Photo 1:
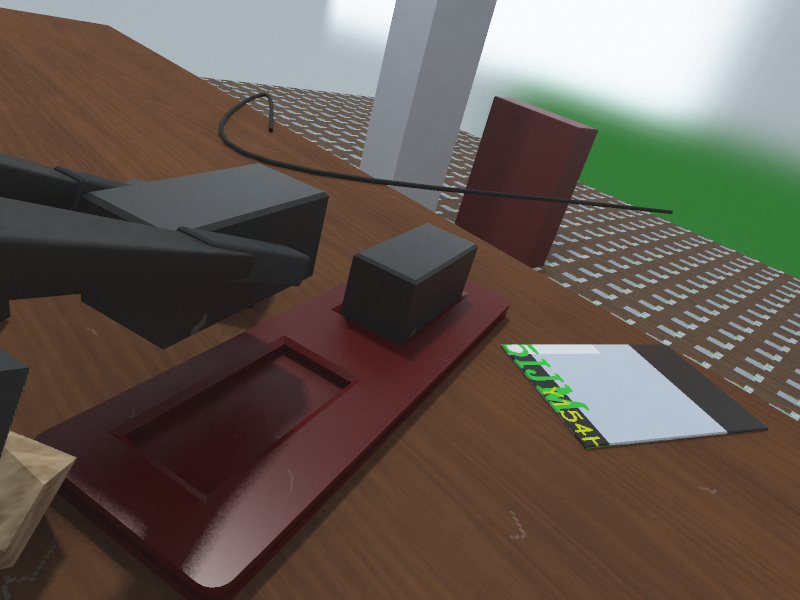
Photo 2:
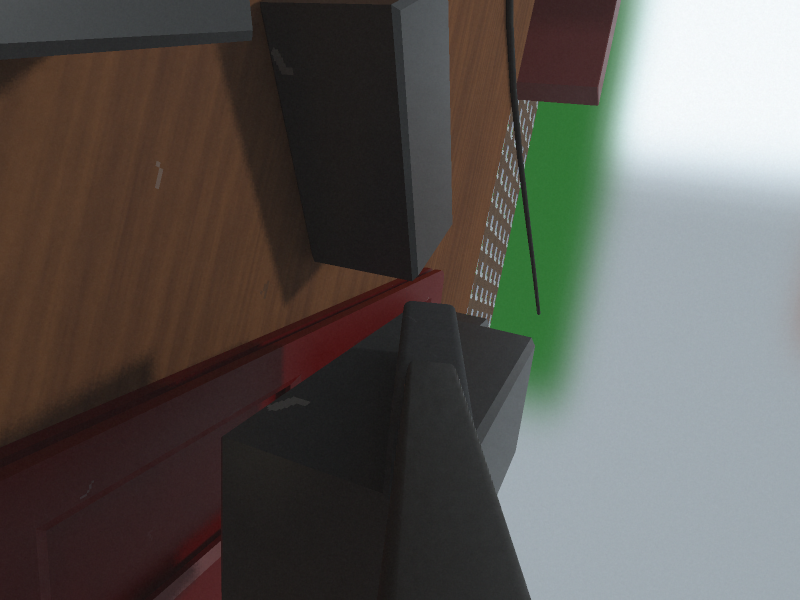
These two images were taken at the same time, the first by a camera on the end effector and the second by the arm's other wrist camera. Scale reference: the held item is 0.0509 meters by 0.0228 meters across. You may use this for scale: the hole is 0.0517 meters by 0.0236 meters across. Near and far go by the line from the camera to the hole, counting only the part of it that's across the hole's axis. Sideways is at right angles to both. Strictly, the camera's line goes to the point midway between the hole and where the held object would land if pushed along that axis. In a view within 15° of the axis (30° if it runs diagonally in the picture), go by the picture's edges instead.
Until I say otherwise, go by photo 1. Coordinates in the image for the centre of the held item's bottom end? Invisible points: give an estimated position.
(212, 290)
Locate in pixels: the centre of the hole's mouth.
(253, 401)
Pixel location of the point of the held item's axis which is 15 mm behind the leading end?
(218, 233)
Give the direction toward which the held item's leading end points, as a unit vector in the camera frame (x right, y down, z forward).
[-0.26, 0.85, 0.45]
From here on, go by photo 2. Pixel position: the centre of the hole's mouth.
(204, 503)
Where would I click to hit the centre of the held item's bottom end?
(330, 421)
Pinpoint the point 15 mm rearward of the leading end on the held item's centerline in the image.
(422, 451)
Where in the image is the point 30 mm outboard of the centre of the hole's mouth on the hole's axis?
(364, 568)
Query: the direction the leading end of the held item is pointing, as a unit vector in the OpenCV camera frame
[-0.92, -0.21, 0.33]
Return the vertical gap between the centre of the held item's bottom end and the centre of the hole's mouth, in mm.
20 mm
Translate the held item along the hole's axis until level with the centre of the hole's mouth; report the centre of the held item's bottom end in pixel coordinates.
(222, 388)
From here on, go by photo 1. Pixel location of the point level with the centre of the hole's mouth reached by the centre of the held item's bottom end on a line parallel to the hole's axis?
(205, 358)
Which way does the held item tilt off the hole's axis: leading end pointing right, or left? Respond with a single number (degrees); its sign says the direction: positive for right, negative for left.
-1
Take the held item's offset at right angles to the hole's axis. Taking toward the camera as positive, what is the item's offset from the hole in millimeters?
-16 mm
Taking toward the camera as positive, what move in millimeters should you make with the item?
16 mm
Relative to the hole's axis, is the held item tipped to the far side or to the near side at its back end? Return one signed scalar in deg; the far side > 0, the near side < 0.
0
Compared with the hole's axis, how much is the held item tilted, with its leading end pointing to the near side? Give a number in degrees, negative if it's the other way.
0
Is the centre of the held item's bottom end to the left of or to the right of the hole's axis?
Left
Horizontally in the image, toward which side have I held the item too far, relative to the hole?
The left.
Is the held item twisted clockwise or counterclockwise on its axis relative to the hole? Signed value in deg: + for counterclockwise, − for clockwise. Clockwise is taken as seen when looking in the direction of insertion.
3
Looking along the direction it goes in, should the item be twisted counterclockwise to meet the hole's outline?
No.
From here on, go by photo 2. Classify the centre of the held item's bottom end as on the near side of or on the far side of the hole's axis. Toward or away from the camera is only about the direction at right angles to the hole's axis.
Near side
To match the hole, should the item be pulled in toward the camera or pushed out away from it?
Pushed out
